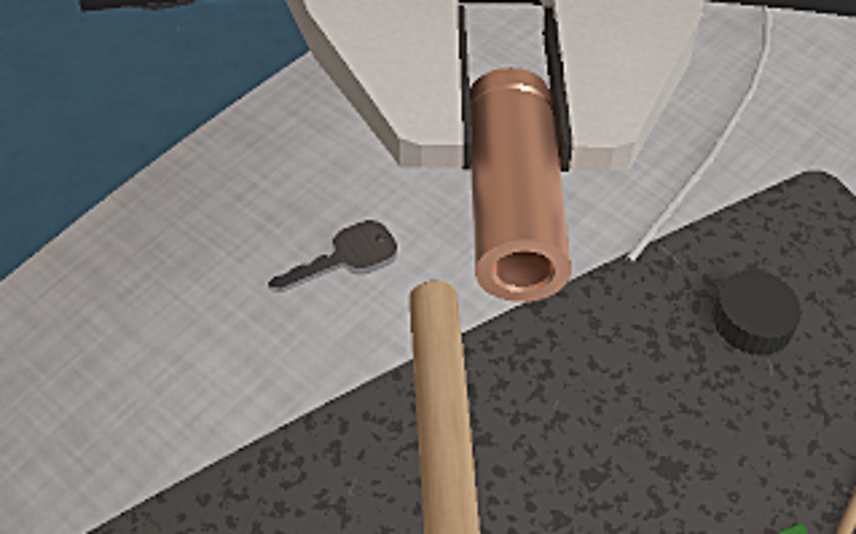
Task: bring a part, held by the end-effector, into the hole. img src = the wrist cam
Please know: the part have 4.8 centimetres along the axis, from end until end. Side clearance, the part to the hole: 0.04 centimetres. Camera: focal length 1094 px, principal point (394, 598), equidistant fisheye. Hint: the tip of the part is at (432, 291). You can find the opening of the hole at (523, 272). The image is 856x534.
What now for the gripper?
Swing the part's rear end 3.1° left, pivoting on its tip. Move the part 1.0 cm right. Then push it straight in.
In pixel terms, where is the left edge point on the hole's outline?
(495, 272)
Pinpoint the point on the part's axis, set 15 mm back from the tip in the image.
(442, 409)
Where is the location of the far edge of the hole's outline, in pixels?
(523, 289)
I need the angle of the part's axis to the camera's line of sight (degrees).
50.9
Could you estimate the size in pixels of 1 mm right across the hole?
9.4
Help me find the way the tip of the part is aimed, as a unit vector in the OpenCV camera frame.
[-0.04, -0.92, 0.39]
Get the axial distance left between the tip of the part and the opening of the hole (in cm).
0.2
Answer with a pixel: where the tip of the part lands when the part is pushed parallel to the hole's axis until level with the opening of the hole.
(432, 274)
